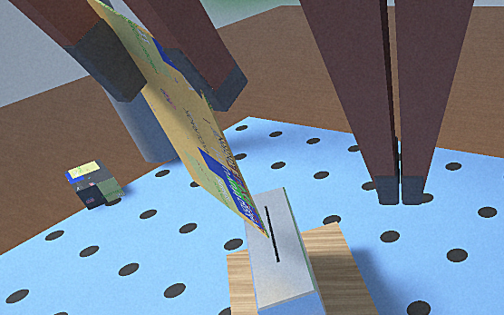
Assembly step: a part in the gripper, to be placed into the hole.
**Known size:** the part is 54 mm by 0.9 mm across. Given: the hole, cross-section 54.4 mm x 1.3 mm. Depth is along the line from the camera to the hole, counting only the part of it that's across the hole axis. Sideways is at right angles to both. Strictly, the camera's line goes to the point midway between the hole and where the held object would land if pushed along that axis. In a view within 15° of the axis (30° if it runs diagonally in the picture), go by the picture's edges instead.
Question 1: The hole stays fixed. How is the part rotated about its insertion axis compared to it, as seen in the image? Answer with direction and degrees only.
counterclockwise 29 degrees
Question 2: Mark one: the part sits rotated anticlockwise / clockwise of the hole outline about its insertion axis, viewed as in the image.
anticlockwise
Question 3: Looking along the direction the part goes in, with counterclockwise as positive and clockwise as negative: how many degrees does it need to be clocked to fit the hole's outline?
-29°
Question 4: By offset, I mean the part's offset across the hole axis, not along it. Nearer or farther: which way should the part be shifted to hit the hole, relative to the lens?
Farther
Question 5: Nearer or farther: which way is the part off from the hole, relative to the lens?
Nearer
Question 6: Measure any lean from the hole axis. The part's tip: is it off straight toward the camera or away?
Away, by 18°.
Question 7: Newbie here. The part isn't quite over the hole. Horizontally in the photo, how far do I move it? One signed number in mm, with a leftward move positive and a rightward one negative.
-13.6 mm
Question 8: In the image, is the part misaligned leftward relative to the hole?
Yes
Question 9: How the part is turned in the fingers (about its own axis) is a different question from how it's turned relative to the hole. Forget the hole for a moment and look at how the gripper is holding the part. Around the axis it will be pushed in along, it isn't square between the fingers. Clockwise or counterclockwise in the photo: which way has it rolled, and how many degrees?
clockwise, 17 degrees
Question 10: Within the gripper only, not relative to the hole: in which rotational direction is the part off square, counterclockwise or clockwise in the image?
Clockwise
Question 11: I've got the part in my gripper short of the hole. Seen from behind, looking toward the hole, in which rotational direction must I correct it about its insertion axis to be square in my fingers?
Counter-clockwise
